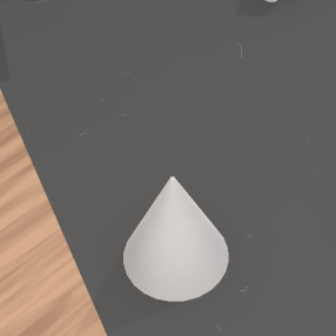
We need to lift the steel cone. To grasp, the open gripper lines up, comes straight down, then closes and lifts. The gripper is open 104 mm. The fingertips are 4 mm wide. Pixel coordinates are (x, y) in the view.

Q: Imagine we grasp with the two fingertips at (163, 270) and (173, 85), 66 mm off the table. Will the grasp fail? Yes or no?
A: Yes
